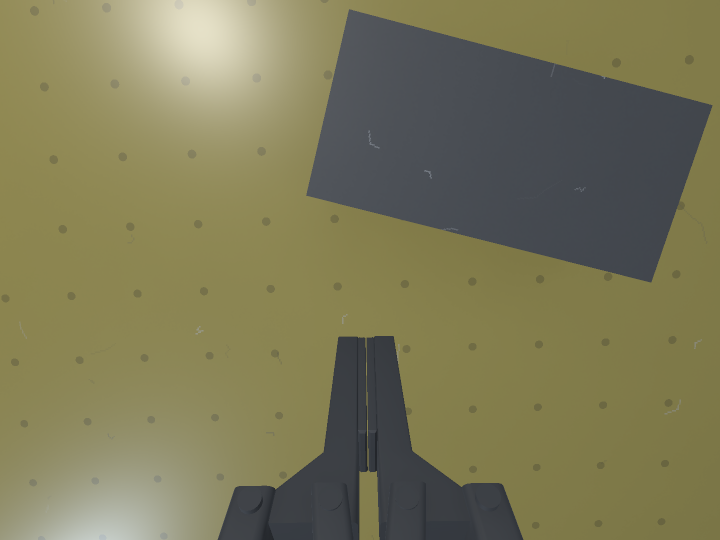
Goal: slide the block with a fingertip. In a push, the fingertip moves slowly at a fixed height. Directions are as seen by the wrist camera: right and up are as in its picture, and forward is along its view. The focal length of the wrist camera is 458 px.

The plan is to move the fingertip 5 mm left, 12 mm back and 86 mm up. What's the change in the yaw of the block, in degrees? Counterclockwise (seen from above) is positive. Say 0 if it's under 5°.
-44

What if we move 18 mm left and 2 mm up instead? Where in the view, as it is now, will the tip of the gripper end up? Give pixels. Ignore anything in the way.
(299, 352)
